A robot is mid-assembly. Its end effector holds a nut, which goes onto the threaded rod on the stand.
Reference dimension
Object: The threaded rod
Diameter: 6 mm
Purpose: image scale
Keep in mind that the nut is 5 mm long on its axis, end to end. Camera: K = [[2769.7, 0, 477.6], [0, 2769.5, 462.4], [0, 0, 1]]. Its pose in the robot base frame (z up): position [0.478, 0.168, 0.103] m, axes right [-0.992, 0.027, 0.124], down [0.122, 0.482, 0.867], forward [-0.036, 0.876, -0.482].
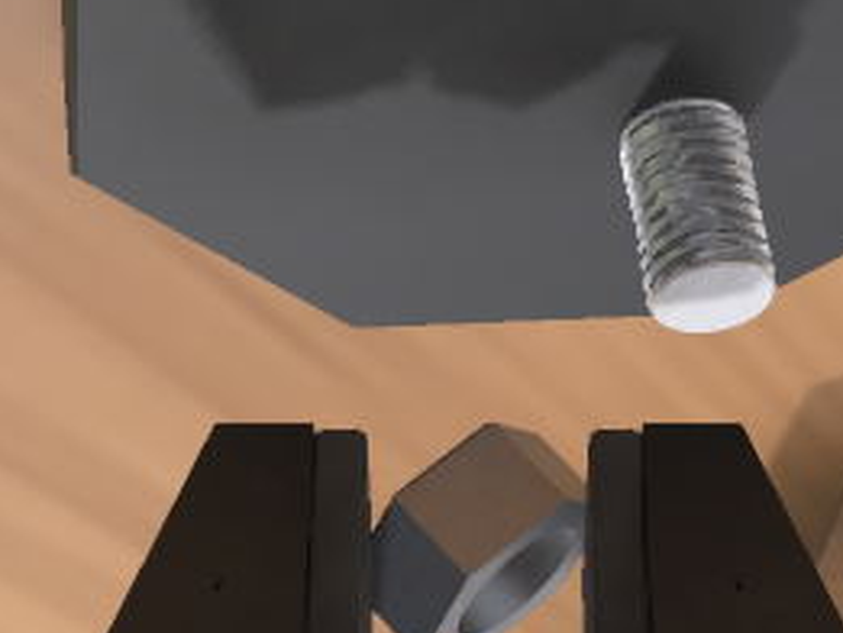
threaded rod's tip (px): (713, 300)
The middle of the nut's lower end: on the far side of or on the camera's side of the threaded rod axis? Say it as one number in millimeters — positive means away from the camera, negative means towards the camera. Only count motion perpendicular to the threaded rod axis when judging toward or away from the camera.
1.0
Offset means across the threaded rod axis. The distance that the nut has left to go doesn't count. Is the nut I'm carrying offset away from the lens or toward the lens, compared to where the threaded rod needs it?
It's offset away from the lens.
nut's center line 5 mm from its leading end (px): (514, 581)
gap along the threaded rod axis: 7.4 mm
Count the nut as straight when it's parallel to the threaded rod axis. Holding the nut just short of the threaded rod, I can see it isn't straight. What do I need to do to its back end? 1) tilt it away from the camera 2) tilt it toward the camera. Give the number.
2
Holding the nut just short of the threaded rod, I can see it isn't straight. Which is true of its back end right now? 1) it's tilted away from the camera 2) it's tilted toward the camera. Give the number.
1
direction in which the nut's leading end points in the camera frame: [-0.66, -0.68, 0.32]
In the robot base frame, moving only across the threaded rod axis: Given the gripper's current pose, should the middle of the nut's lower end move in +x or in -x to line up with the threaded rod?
-x
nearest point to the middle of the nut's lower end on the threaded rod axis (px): (741, 441)
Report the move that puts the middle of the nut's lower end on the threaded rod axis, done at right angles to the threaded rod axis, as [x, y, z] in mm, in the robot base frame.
[-13.3, -2.2, 0.0]
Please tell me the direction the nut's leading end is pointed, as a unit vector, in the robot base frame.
[0.55, -0.07, -0.83]
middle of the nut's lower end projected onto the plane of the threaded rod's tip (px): (420, 361)
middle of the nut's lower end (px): (440, 502)
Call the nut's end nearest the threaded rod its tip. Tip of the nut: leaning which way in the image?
Left
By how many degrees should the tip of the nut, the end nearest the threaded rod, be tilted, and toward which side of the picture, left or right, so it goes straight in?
33.2° to the right
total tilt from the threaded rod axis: 34.0°
